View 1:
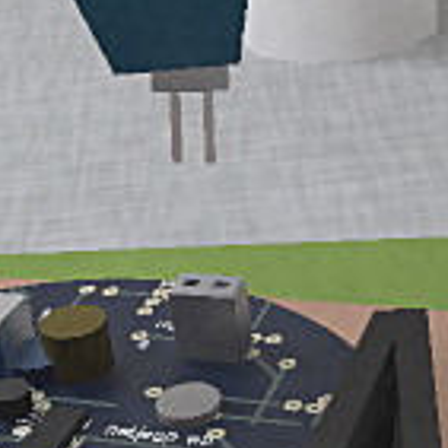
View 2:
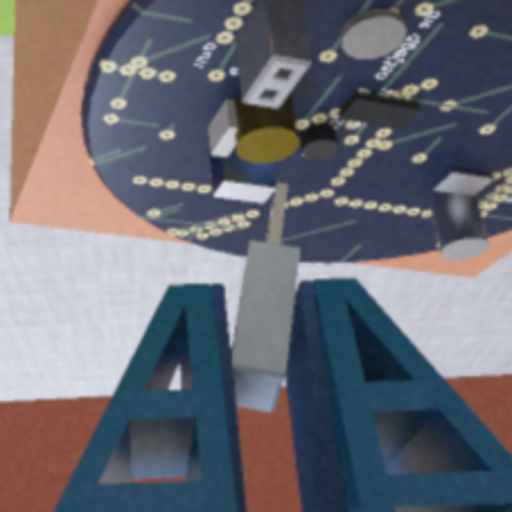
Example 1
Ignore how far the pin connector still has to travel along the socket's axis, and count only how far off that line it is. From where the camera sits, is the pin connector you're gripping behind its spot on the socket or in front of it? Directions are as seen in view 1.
Behind
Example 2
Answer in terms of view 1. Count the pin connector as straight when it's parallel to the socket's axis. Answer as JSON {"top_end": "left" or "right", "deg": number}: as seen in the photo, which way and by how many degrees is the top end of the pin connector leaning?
{"top_end": "right", "deg": 5}
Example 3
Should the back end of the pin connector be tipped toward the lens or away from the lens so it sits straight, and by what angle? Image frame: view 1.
Toward the lens, 13°
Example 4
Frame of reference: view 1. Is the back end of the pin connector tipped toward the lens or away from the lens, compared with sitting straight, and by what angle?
Away from the lens, 13°
